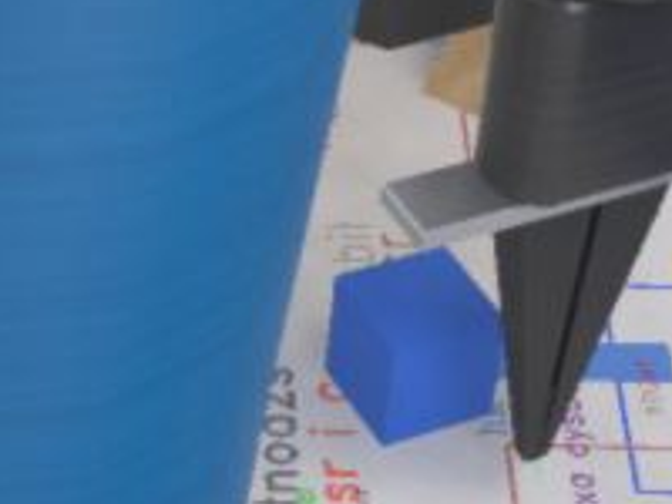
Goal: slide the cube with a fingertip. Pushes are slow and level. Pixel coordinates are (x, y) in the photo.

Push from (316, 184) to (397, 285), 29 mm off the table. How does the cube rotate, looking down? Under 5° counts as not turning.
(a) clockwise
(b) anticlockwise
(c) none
c
